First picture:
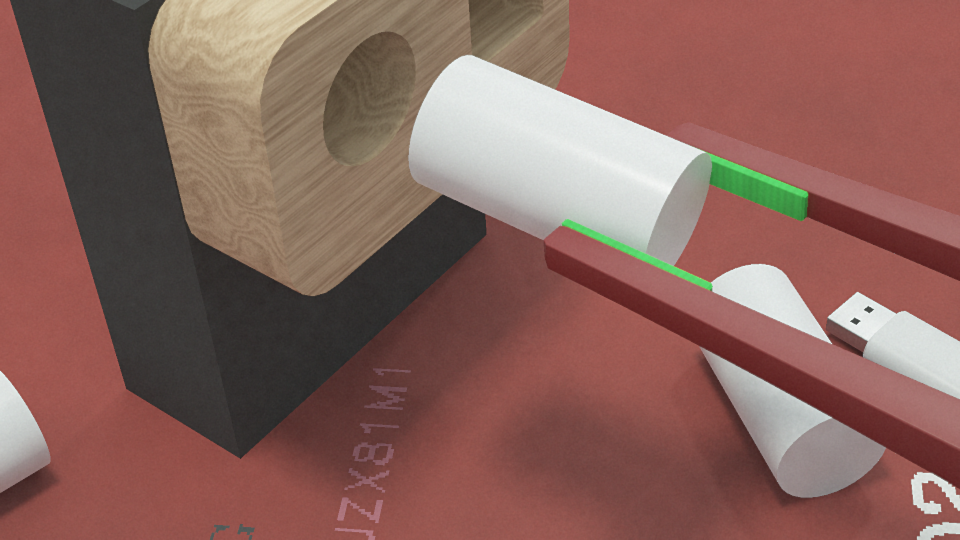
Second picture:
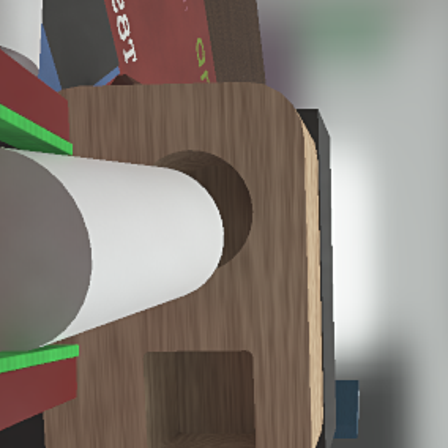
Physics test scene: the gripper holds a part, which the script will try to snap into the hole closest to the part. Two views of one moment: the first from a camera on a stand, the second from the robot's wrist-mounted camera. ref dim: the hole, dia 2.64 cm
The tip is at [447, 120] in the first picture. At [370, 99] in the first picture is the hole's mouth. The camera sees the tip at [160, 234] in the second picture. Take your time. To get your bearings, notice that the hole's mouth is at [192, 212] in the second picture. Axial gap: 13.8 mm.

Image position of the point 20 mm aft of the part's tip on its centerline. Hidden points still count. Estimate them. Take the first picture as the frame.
[540, 161]
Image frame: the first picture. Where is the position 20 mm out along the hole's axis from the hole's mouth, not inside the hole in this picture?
[455, 136]
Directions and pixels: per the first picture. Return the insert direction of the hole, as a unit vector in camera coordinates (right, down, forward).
[-0.79, -0.38, 0.47]
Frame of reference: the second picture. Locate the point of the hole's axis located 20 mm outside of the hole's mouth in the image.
[160, 204]
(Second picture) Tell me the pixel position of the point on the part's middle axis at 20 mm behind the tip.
[108, 239]
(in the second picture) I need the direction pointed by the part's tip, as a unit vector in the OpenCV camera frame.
[0.12, -0.17, 0.98]
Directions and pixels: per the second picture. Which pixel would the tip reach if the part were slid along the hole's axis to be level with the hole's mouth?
[182, 236]
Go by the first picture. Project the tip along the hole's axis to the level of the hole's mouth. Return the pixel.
[389, 95]
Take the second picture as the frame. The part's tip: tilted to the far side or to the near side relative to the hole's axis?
near side
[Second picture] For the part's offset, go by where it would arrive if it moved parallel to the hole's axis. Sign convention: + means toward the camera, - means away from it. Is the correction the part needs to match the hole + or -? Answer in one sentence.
The correction is +.
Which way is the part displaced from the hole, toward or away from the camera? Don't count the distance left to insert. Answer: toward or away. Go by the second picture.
away
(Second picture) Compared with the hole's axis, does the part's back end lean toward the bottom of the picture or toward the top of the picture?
down
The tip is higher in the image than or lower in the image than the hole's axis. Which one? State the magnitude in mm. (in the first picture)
higher, 2.1 mm
